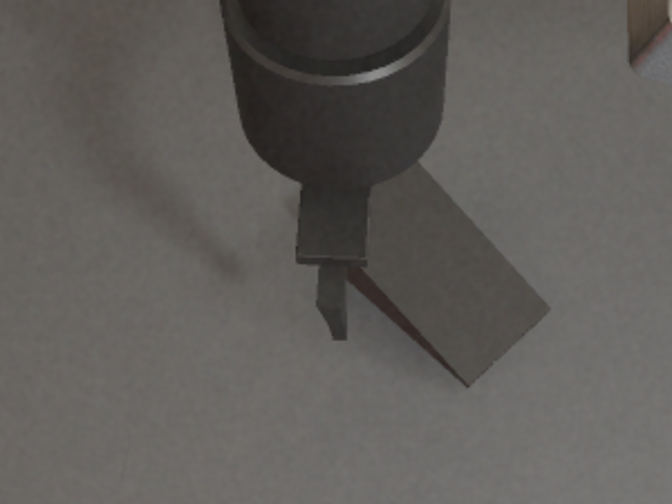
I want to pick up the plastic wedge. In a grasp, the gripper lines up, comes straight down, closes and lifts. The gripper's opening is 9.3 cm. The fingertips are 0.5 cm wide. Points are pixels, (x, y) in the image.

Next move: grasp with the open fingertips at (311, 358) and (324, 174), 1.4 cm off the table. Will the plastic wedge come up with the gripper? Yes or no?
No
